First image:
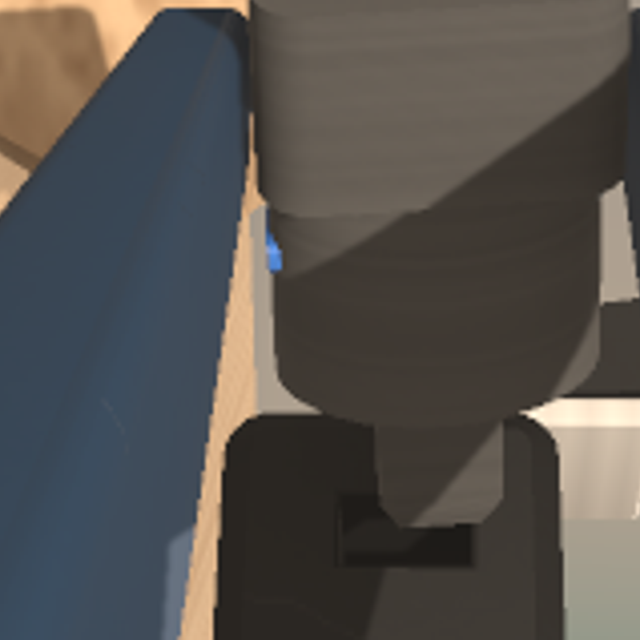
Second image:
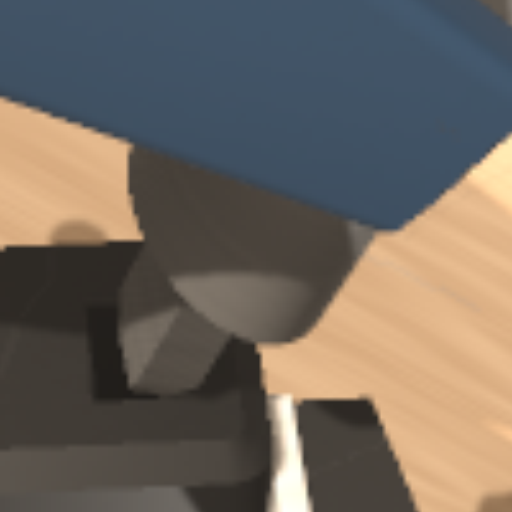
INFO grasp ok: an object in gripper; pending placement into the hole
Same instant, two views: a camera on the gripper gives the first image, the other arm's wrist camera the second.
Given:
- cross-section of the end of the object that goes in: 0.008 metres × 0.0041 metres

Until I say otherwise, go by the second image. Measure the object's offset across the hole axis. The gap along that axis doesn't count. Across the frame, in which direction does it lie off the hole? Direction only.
right
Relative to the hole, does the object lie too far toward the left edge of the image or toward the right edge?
It lies too far toward the right edge.
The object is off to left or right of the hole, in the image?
Right
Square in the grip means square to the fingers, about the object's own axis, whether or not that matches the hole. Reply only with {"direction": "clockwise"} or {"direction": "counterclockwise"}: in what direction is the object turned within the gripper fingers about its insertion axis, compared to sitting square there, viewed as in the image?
{"direction": "counterclockwise"}
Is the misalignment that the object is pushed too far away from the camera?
No
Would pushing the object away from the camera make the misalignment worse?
No
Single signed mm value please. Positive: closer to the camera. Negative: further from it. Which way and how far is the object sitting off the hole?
2
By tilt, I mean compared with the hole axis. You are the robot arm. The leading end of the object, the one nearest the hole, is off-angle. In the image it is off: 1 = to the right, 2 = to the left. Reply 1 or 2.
2
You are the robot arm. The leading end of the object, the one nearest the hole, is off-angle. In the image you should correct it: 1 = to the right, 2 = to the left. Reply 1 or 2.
1
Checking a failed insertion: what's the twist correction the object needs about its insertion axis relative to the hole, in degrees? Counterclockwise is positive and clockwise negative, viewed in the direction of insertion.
-5.4°
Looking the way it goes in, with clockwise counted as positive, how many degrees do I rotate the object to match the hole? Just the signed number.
+5.4
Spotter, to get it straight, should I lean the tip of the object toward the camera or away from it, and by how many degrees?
Away from the camera, 2.4°
